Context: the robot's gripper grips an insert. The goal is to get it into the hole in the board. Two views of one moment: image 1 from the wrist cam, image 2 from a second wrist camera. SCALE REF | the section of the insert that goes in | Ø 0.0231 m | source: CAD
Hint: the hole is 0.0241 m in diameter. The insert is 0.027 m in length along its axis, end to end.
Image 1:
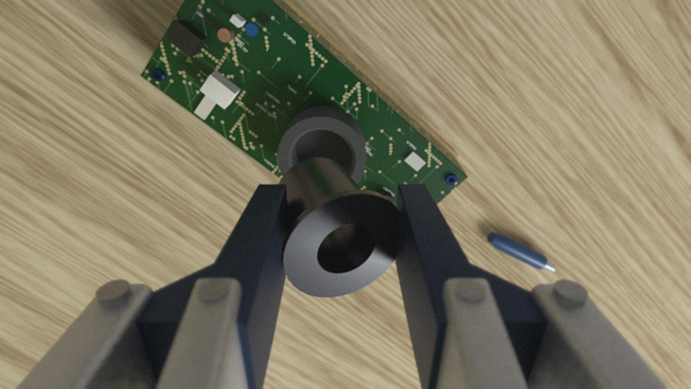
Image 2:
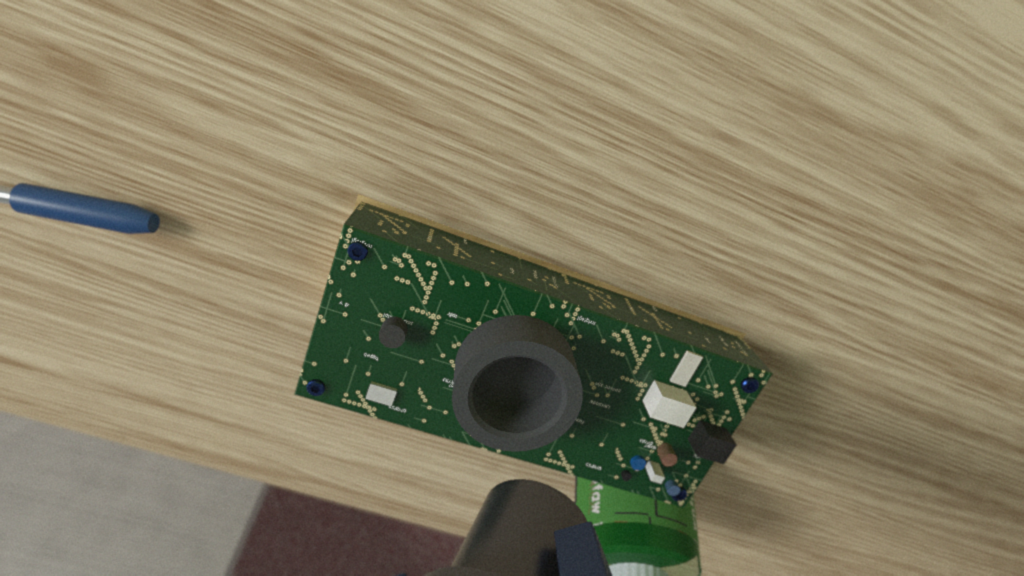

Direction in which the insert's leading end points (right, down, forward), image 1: [-0.35, -0.51, 0.79]

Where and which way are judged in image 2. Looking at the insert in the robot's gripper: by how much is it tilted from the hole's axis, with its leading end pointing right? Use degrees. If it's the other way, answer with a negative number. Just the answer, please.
22
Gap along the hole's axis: 37.7 mm
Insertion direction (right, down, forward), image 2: [-0.04, -0.39, 0.92]
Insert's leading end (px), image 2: (535, 522)

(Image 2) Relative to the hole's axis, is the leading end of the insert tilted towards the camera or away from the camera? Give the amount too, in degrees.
0°

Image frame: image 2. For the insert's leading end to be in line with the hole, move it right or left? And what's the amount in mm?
Left, 1.2 mm
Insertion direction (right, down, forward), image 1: [0.01, -0.47, 0.88]
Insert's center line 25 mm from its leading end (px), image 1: (344, 244)

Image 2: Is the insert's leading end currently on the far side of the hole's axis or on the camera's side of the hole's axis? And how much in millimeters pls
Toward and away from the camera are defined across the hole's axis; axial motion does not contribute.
Far side, 5.2 mm
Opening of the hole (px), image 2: (517, 398)
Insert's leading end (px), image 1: (313, 192)
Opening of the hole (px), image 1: (321, 160)
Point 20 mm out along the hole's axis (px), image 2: (522, 447)
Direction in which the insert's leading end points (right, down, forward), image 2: [0.34, -0.41, 0.85]
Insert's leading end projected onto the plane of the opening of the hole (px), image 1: (321, 147)
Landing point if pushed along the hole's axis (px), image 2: (523, 414)
